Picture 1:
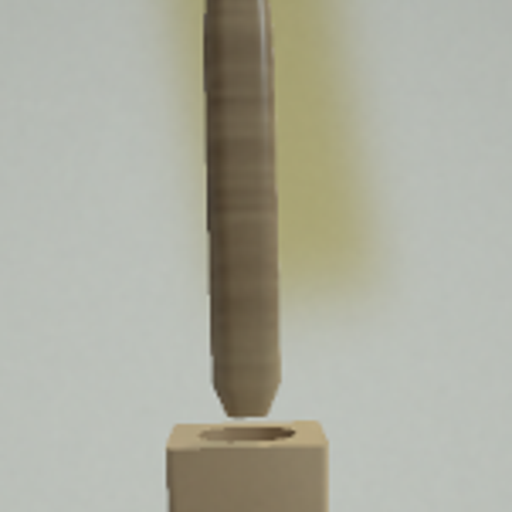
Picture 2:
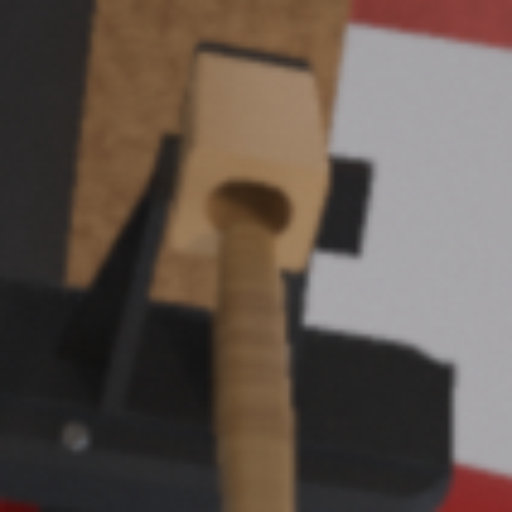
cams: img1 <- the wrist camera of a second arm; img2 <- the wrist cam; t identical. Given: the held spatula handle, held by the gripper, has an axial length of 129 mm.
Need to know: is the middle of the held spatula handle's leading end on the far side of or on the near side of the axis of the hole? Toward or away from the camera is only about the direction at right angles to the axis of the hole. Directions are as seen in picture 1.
Near side
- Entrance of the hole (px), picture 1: (246, 434)
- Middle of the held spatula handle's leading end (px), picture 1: (247, 415)
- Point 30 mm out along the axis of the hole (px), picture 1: (240, 186)
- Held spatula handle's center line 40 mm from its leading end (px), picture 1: (239, 79)
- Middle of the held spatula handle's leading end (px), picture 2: (247, 233)
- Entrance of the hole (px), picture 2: (249, 210)
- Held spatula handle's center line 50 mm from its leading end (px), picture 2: (255, 460)
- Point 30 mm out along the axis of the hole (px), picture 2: (253, 327)
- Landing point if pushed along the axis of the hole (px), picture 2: (246, 224)
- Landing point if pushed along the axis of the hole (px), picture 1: (247, 437)
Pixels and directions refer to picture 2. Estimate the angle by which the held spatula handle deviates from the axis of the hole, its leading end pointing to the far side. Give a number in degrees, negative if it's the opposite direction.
0
